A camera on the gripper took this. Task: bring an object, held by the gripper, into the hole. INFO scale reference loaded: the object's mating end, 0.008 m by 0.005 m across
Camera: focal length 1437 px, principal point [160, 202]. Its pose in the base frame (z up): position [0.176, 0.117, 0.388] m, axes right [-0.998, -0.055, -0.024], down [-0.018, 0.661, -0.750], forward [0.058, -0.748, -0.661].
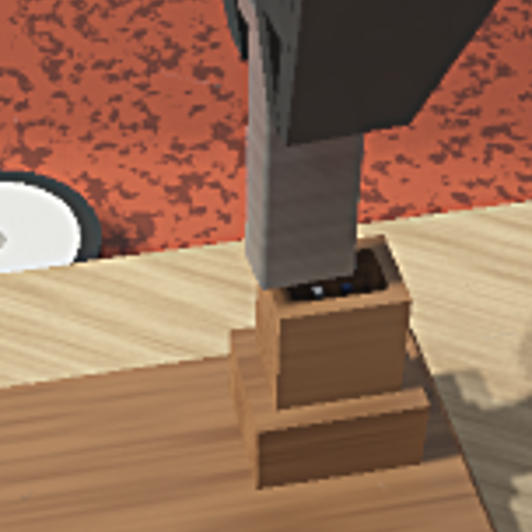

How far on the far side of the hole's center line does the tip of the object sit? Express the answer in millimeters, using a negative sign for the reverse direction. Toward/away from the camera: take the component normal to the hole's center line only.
-1

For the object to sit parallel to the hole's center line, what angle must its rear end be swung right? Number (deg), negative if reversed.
0

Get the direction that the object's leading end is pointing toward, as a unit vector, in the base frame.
[0.00, 0.06, -1.00]

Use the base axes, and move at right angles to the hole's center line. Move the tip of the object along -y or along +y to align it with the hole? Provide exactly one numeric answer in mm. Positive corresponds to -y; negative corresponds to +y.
+1

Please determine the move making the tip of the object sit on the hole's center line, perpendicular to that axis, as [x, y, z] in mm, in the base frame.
[-2.9, -0.8, 0.0]

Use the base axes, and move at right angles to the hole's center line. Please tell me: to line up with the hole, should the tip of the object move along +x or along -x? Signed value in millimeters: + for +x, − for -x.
-3

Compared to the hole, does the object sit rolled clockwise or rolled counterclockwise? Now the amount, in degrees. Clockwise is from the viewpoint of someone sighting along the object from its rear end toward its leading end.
4 deg counterclockwise

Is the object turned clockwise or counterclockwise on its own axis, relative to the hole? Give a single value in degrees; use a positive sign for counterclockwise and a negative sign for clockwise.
+4
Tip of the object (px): [299, 265]
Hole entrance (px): [333, 275]
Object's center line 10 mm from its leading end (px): [303, 167]
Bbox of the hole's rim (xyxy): [277, 247, 390, 304]
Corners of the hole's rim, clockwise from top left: [277, 260], [372, 247], [390, 290], [292, 304]
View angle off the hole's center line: 46 deg
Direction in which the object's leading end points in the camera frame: [0.02, 0.79, 0.62]
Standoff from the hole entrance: 2 mm
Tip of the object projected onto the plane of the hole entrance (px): [298, 281]
